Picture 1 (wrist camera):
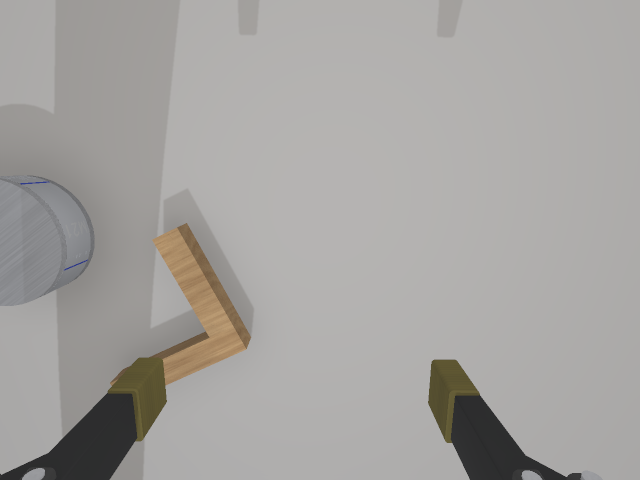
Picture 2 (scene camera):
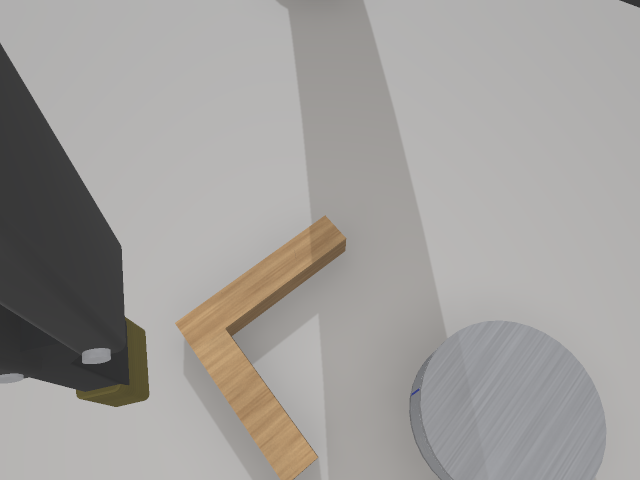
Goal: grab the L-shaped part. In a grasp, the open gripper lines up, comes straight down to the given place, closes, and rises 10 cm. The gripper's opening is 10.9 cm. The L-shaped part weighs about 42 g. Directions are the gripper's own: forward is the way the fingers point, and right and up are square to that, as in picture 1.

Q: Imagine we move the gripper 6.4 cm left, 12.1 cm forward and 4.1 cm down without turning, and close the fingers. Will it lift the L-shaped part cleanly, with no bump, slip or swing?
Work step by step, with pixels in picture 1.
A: Open fingertips: (152, 334) and (294, 335)
Their height above the table: 0.7 cm
Way in: clear.
The fingers overlap it by 1.2 cm from their tips.
Width at the pads: 4.7 cm
Once gripped, the pads press on it about 20° from head-on.
Weight: about 42 g
Center of mass: (188, 326), 2.4 cm horizontally from the middle of where it's gripped
The pads can hold that.
Answer: Yes

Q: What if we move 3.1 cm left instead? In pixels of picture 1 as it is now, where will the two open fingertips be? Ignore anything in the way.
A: (89, 380) and (353, 381)

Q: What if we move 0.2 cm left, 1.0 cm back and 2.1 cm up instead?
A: (145, 347) and (437, 349)

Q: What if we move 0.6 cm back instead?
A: (158, 390) and (434, 391)

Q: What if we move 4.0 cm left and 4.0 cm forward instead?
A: (120, 334) and (329, 335)

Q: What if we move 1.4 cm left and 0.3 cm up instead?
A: (130, 374) and (395, 376)

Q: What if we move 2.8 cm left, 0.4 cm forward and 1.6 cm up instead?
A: (99, 338) and (363, 340)

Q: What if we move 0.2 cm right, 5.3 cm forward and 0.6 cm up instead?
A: (208, 314) and (404, 316)

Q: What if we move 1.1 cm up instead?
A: (163, 356) and (431, 358)
